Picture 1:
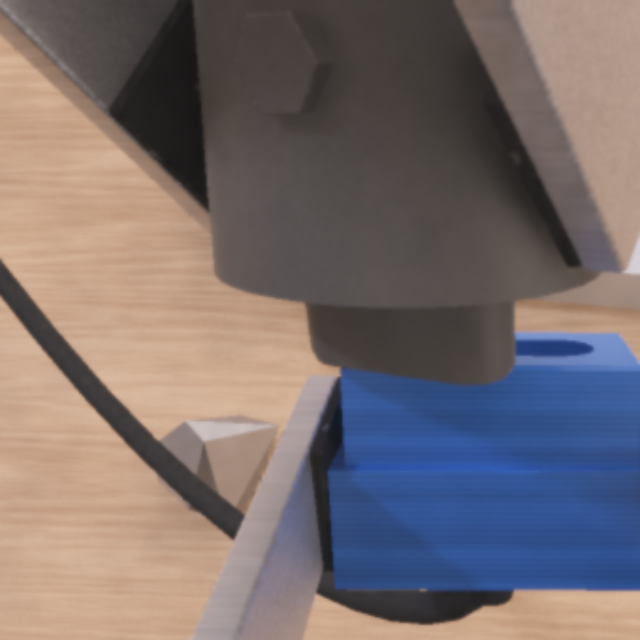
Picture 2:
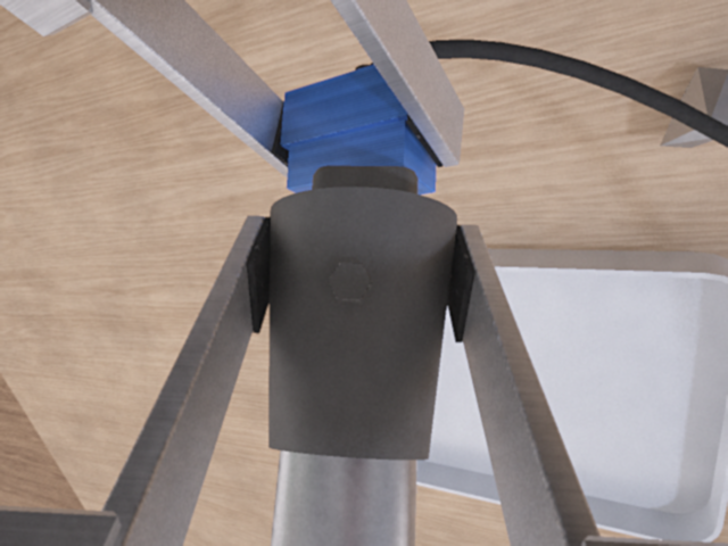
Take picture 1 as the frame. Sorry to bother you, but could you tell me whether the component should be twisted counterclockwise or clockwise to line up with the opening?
Counterclockwise
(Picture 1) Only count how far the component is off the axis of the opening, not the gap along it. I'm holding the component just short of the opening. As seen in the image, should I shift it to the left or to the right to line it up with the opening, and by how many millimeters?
To the right, 8.2 mm
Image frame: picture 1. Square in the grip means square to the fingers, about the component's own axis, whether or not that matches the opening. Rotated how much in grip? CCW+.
+5.3°
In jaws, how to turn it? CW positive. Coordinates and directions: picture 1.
+5.3°
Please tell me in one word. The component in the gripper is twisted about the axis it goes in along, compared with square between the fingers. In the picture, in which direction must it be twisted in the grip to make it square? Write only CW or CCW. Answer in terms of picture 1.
CW
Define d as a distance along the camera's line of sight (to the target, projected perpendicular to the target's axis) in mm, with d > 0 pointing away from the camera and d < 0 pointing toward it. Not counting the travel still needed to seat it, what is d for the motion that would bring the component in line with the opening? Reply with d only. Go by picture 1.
10.3
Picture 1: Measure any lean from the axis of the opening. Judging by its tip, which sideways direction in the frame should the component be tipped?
Left
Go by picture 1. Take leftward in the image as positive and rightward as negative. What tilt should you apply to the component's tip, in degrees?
2.7°
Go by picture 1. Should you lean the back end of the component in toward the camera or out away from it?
away
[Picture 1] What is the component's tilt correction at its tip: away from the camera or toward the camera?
The tip needs 5.4° toward the camera.
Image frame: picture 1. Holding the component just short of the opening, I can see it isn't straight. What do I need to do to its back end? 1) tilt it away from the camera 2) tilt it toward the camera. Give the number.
1
